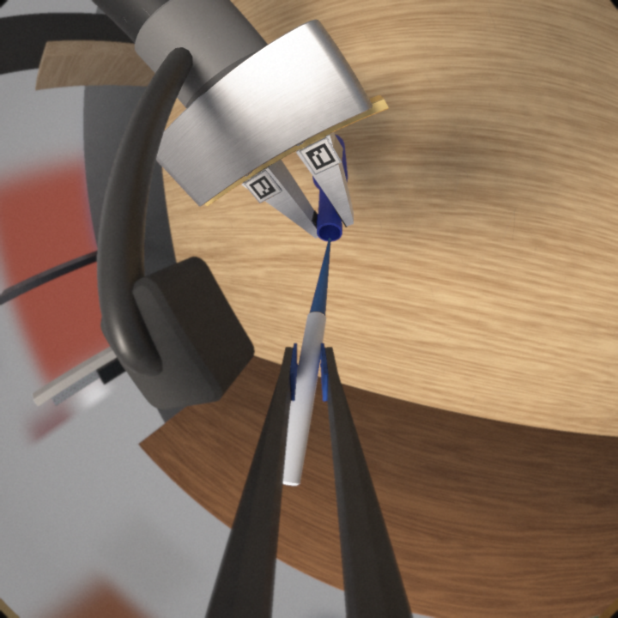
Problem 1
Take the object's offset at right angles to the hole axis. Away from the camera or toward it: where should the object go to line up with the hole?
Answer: Away from it

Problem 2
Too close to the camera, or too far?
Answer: Too close.

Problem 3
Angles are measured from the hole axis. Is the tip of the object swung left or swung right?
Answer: It's swung right.

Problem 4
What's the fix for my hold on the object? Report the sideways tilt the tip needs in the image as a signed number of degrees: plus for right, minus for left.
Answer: -6°
